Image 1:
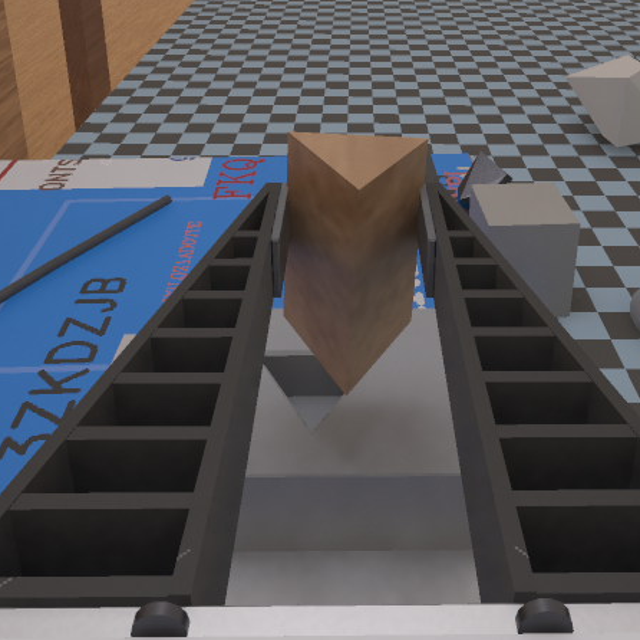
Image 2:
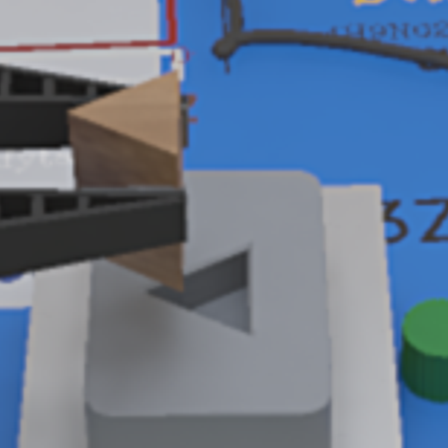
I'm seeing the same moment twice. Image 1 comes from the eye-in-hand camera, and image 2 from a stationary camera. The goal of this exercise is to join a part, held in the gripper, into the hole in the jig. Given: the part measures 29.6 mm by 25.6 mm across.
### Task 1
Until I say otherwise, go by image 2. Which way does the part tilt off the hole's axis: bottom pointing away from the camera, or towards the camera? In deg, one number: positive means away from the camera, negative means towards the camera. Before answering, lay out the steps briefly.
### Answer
Bottom at (149, 248)
30 mm back along its center line: (144, 159)
If it were straight, that would be at (144, 155)
The difference has a component of 4.3 px towards the camera
At about 2.78 px/mm, that's 4.3 / 2.78 = 1.5 mm
Its back end leans asin(1.5 / 30) = 3° that way, so its bottom points away from the camera
=> 3
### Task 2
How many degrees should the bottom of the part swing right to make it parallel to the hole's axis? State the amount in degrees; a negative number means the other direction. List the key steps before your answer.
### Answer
Bottom at (149, 248)
30 mm back along its center line: (144, 159)
If it were straight, that would be at (144, 155)
The difference has a component of 0.5 px left
At about 4.23 px/mm, that's 0.5 / 4.23 = 0.1 mm
Its back end leans asin(0.1 / 30) = 0° that way
=> 0
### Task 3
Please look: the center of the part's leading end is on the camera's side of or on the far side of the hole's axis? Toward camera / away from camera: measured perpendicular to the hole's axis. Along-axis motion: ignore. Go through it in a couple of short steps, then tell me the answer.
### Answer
Image 2: bottom at (149, 248), hole at (213, 288)
Image 1: bottom at (347, 341), hole at (315, 375)
Let g be the gap along the axis, d the offset away from image 2's camera, and s the offset to the right in image 2
s ≈ -15.6 mm
In image 2 it looks 10.2 mm out along the axis: 0.72 g + 0.7 d + 0.01 s = 10.2
In image 1 it looks 7.1 mm across the axis (right is positive): -1.0 d + 0.02 s = 7.1
Solving: g = 21.6 mm, d = -7.4 mm
=> Camera's side
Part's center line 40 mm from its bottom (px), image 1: (356, 177)
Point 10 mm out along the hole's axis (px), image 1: (314, 341)
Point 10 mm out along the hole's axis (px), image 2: (212, 259)
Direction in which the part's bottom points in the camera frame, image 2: [0.03, 0.79, 0.61]
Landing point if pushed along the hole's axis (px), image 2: (152, 311)
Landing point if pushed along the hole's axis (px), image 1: (347, 419)
